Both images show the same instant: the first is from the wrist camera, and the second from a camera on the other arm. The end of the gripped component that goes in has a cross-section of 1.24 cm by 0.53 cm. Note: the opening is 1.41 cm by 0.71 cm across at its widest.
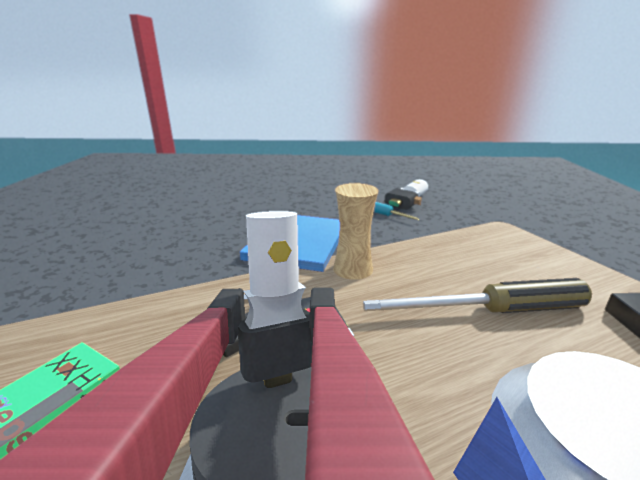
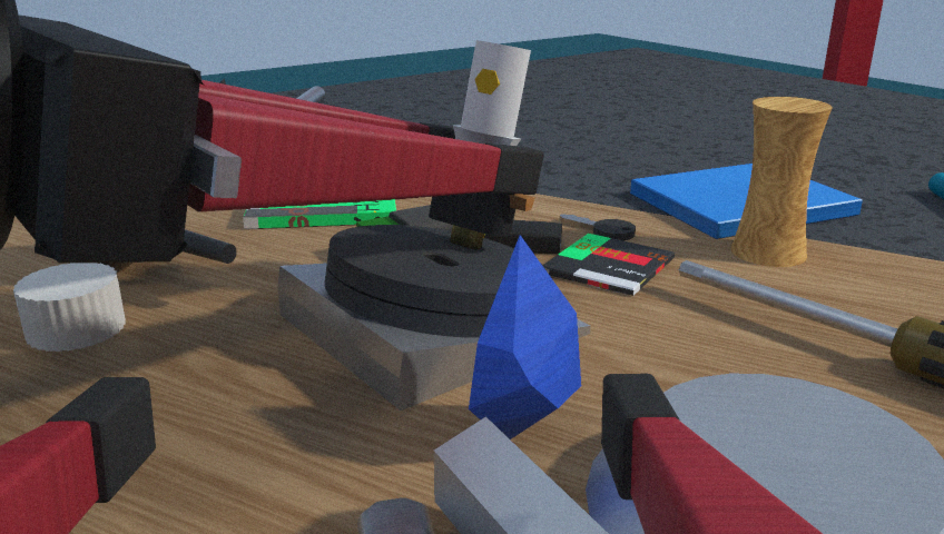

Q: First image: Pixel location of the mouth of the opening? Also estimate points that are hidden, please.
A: (304, 417)
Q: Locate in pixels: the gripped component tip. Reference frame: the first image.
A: (278, 382)
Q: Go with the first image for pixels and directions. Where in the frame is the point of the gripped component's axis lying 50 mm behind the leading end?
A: (274, 269)
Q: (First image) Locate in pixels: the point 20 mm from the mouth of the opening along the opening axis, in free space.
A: (304, 370)
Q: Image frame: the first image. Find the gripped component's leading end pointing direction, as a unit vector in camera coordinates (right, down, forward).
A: [0.01, 0.98, 0.21]
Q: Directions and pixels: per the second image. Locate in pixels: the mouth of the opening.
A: (440, 258)
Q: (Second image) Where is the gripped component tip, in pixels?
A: (465, 245)
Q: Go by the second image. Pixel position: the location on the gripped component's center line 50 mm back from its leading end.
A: (491, 109)
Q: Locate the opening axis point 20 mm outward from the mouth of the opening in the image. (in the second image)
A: (449, 201)
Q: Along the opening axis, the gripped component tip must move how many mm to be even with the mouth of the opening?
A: 0.3 mm
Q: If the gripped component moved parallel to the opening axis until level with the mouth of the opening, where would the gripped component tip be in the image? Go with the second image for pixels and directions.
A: (465, 246)
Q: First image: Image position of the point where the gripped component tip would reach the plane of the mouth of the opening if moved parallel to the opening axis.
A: (278, 382)
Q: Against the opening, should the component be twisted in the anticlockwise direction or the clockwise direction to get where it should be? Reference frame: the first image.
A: clockwise
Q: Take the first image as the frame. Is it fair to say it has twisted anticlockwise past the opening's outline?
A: Yes
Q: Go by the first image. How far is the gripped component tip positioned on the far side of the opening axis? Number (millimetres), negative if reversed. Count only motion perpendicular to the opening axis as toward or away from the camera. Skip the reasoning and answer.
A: 21.5
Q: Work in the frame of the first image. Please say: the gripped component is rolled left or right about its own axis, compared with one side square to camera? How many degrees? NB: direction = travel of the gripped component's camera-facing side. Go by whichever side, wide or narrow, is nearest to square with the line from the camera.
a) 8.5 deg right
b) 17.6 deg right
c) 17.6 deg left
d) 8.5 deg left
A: b
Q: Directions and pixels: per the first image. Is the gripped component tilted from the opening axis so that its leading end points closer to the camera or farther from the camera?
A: closer
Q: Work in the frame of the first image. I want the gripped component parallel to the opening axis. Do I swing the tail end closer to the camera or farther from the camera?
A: closer
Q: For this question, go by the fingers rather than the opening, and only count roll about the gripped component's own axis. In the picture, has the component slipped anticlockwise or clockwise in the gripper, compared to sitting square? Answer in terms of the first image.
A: anticlockwise
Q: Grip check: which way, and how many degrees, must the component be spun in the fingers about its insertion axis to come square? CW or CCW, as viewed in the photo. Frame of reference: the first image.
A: CW 25.7°
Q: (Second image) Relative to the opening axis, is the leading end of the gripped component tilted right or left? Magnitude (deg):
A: left, 1.2 deg
